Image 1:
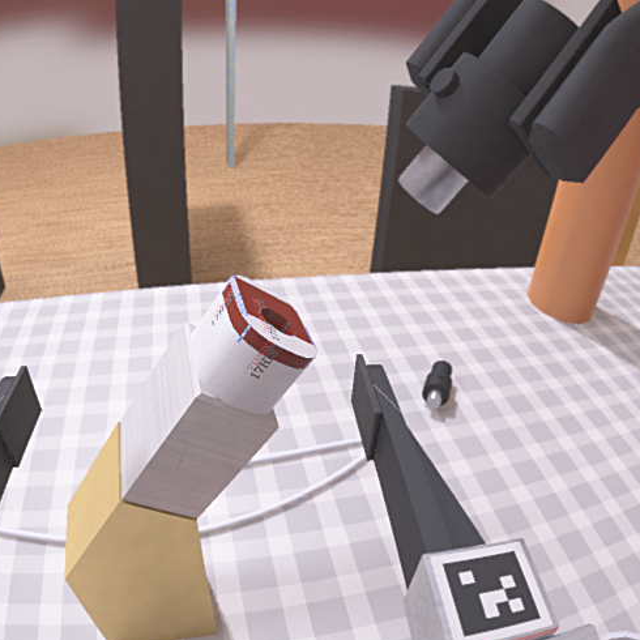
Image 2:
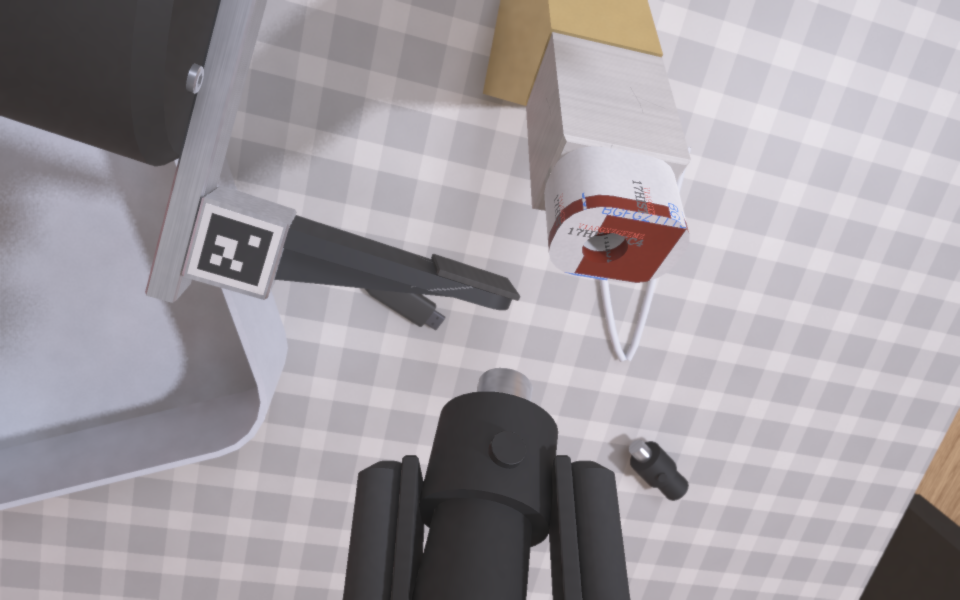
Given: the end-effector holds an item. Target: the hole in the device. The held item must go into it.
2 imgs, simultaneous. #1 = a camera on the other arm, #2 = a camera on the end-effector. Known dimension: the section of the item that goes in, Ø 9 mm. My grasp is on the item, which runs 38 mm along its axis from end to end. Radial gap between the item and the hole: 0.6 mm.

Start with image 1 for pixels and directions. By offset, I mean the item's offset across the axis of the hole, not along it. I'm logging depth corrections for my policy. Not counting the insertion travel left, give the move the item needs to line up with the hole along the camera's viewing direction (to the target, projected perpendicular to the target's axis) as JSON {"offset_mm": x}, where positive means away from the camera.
{"offset_mm": 27.0}
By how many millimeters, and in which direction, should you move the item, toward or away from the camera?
27.0 mm away from the camera
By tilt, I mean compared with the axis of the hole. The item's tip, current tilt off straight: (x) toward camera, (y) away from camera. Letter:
y
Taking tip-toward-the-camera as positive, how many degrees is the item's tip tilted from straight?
-11 degrees
